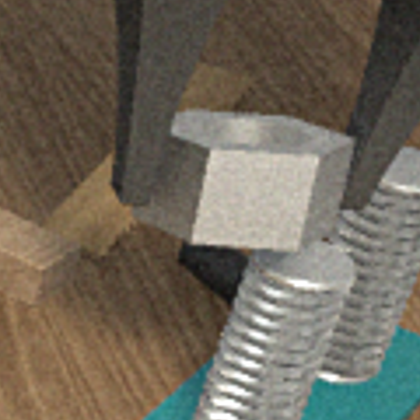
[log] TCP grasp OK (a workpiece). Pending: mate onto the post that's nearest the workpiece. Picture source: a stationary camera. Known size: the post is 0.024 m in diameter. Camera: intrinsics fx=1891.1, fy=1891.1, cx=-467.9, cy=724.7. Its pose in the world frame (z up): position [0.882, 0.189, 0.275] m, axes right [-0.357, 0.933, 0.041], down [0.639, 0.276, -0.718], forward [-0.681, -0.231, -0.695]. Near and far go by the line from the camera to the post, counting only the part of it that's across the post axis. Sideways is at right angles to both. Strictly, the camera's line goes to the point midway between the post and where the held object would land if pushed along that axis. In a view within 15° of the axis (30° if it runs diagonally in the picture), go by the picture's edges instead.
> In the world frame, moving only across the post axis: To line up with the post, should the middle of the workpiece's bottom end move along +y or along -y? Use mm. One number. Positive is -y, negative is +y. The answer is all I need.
-17.7
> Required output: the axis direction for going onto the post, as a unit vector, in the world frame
[0.00, 0.00, -1.00]
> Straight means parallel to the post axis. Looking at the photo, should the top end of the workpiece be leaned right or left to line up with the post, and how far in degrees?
Right, 6°
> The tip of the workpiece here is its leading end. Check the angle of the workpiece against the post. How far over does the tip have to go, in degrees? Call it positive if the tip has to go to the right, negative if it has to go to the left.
-6°
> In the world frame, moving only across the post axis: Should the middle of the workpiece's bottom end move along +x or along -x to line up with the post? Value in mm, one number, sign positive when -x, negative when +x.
+3.3
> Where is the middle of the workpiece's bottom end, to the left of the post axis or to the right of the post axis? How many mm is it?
17.5 mm left
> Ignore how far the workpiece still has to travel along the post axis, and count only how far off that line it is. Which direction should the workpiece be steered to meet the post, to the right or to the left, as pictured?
It should be steered to the right.
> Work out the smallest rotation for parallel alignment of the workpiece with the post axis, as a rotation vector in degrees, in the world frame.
[-5, 13, 0]
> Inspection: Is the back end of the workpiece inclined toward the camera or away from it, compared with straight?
The back end is inclined 12° away from the camera.
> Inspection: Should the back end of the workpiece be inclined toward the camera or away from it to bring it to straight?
The back end should be inclined 12° toward the camera.
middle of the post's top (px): (304, 258)
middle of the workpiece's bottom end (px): (231, 224)
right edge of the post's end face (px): (353, 270)
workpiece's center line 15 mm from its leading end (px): (246, 157)
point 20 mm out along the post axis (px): (334, 177)
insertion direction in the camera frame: [-0.04, 0.72, 0.69]
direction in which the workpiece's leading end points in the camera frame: [-0.03, 0.86, 0.51]
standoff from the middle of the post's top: 6.0 mm
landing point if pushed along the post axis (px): (223, 248)
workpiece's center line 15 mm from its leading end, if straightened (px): (251, 163)
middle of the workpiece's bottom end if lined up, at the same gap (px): (313, 234)
